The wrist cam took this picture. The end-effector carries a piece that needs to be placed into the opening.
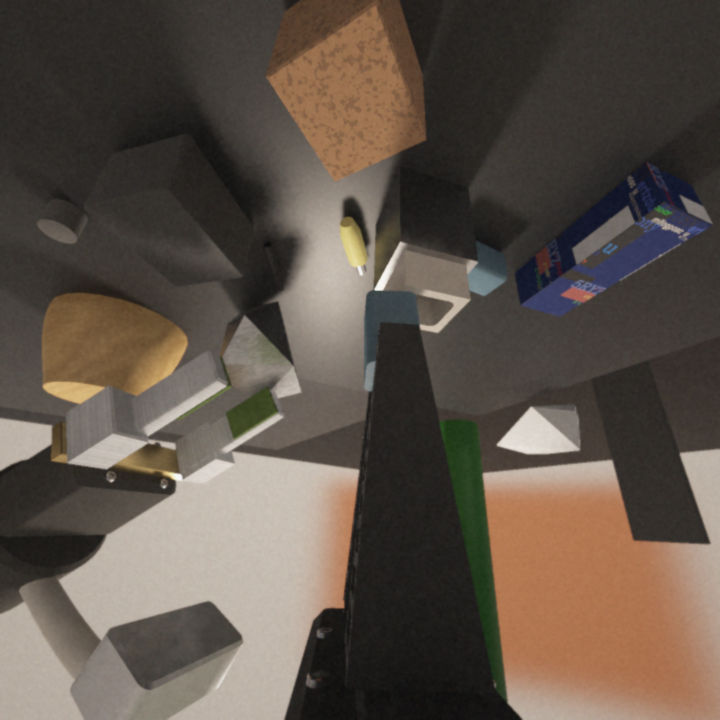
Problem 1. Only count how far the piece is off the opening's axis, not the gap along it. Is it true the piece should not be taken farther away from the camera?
No
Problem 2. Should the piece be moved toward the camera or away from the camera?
away from the camera
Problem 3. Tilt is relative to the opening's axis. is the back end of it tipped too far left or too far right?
right
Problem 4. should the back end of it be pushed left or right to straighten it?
left
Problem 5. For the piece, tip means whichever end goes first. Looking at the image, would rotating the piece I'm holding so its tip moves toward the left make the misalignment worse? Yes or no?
Yes
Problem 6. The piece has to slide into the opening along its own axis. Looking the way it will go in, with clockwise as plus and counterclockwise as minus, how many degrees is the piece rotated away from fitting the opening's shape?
-13°
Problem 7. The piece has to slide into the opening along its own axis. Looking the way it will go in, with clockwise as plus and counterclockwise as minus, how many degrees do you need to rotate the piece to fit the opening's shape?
+13°
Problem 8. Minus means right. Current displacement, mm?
14 mm
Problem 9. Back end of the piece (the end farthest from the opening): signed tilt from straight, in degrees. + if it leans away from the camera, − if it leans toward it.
-10°
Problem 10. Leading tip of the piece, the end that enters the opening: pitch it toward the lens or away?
Toward the lens
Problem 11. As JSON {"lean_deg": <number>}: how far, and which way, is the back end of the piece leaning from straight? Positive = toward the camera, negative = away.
{"lean_deg": 10}
